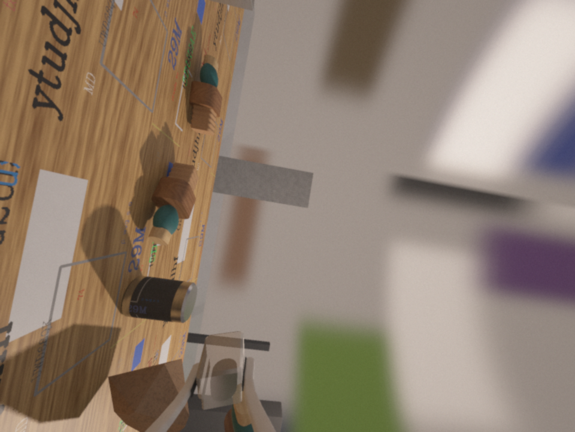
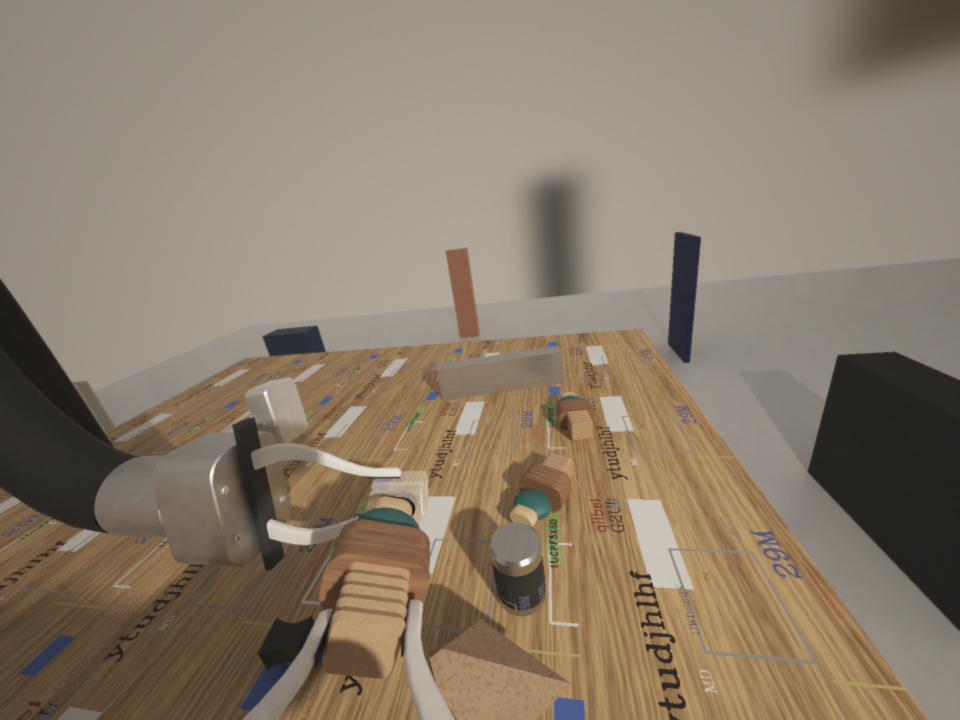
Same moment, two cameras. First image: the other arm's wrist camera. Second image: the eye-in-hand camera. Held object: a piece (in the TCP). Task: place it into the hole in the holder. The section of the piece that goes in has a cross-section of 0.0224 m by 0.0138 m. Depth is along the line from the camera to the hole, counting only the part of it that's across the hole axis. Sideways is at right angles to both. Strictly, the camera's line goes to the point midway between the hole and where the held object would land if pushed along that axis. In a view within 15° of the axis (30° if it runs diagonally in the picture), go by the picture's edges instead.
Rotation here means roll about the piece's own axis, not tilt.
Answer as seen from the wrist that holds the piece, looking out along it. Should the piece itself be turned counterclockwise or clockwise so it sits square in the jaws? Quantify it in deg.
counterclockwise, 16°

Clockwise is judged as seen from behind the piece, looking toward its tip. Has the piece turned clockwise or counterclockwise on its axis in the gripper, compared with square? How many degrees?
clockwise, 16°
